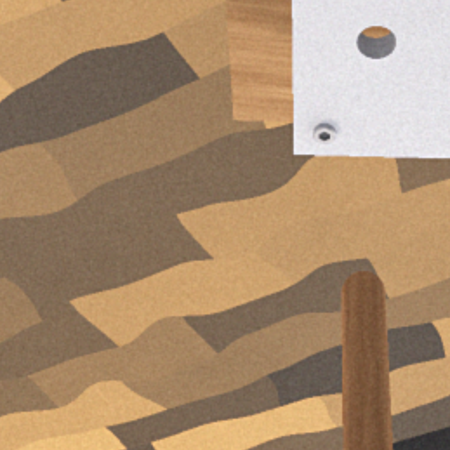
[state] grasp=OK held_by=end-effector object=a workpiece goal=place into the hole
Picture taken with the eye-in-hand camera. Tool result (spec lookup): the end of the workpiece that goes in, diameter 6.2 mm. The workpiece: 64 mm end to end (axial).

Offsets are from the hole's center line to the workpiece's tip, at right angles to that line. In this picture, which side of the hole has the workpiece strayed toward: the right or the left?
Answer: It has strayed toward the left.
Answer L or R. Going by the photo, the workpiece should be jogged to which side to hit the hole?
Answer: R
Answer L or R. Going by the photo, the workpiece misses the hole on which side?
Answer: L
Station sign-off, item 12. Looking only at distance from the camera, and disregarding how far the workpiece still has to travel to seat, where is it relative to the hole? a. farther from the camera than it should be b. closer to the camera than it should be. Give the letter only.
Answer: a
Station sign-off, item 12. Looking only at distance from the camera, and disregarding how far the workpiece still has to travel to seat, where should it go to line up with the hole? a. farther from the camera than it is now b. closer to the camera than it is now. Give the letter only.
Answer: b
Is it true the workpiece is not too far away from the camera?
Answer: No
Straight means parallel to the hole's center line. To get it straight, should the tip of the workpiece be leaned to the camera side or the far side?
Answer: Lean it 5° to the far side.
